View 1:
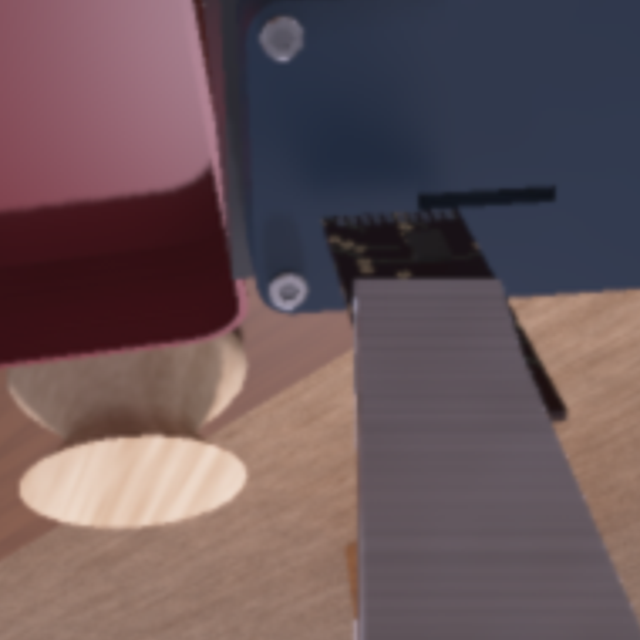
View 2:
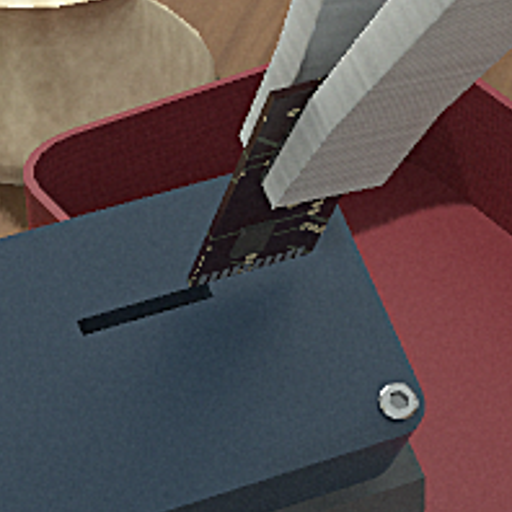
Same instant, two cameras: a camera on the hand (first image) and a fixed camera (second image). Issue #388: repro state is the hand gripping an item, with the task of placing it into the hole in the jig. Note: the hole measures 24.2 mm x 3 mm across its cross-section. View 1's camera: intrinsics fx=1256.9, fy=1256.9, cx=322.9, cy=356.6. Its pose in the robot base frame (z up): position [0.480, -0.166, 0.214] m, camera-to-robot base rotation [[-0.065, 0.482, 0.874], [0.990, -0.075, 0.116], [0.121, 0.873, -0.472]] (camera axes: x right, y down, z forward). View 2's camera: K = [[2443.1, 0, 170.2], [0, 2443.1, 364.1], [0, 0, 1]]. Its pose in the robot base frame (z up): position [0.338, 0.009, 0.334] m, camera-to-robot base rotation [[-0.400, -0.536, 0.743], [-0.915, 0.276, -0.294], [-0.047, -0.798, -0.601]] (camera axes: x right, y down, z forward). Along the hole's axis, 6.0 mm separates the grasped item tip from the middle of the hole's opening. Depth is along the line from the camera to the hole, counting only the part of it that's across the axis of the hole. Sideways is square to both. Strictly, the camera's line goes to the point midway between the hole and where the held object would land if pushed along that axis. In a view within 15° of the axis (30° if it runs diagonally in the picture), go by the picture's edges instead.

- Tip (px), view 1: x=390, y=217
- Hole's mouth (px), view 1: x=487, y=198
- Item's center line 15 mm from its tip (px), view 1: x=406, y=255
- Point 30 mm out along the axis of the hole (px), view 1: x=536, y=274
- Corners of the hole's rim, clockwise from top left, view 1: x=418, y=194, x=556, y=185, x=554, y=201, x=417, y=210
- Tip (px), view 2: x=249, y=266
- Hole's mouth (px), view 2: x=145, y=308
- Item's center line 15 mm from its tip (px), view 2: x=268, y=226
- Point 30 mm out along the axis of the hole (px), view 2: x=175, y=229
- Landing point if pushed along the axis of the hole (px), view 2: x=242, y=281
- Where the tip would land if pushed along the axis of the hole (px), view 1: x=383, y=203
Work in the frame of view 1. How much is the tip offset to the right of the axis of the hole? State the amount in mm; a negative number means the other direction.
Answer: -15.7
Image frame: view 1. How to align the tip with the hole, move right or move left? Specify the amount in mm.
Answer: Right, 15.7 mm
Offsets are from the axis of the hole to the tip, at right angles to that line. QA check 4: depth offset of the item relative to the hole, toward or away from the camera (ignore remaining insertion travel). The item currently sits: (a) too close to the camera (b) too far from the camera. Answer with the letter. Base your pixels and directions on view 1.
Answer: a
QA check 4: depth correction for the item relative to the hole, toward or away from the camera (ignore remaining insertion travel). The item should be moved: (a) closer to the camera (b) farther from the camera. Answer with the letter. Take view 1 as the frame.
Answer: b
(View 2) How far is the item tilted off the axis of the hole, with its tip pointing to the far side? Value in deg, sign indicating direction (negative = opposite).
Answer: -1
